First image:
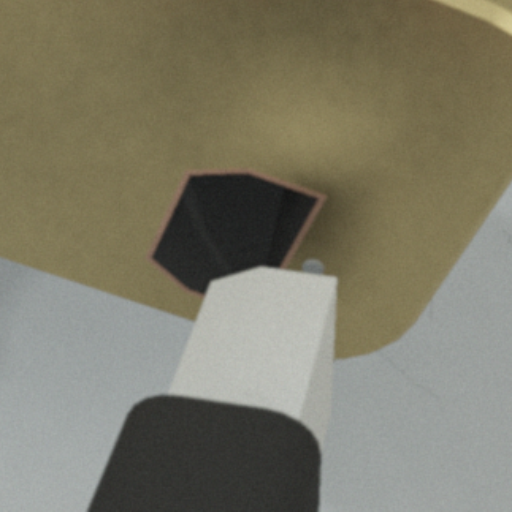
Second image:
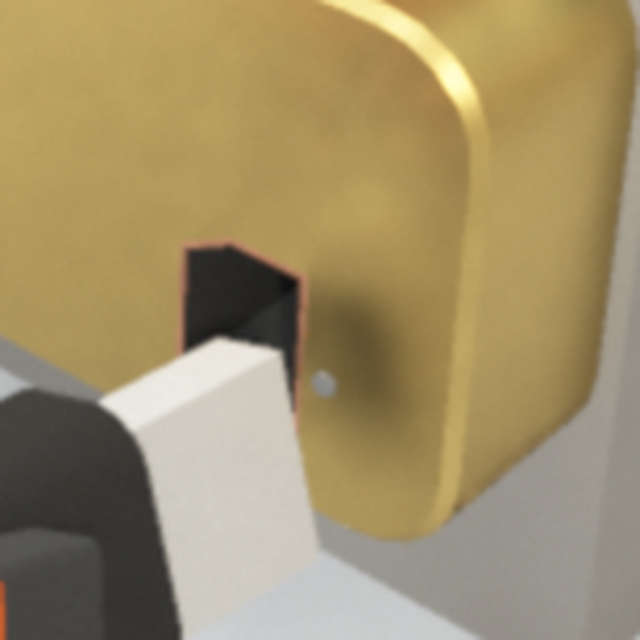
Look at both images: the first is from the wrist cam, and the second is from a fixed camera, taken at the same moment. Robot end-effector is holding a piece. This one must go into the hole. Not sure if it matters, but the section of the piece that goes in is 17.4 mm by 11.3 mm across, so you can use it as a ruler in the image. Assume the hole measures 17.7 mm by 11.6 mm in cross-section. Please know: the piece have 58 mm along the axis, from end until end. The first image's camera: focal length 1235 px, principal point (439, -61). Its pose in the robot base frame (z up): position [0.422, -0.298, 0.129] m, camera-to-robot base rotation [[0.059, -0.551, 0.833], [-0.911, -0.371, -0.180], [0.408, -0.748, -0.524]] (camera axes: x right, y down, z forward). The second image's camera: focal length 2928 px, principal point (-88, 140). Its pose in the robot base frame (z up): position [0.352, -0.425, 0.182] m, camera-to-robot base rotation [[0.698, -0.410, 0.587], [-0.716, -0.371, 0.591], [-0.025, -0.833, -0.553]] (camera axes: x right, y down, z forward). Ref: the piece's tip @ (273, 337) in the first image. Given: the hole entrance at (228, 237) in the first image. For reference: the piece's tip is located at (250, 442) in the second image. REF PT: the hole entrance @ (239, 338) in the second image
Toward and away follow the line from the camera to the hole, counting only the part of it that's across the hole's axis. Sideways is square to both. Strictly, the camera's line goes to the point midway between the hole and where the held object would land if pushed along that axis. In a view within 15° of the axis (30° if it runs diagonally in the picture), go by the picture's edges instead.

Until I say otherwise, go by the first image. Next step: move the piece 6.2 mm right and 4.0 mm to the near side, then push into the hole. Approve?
No. That move goes the wrong way. Swing the piece's rear end 4° right and 4° to the far side, pivoting on its tip. Twist it 20° clockwise, as seen from its rear end. Shift the piece 6.2 mm left and 4.0 mm to the near side. Then push it straight in.

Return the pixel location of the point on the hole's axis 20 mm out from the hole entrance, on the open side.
(178, 423)

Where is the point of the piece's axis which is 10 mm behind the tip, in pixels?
(245, 426)

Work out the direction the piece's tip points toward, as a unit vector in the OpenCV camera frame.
[0.12, -0.48, 0.87]

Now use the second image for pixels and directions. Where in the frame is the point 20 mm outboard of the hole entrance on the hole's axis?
(73, 456)

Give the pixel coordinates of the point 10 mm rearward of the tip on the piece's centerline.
(158, 493)

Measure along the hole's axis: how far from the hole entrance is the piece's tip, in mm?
6.9 mm

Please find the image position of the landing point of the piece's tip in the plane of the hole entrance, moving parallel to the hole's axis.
(305, 401)

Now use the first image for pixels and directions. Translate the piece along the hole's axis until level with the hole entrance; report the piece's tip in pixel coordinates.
(285, 278)
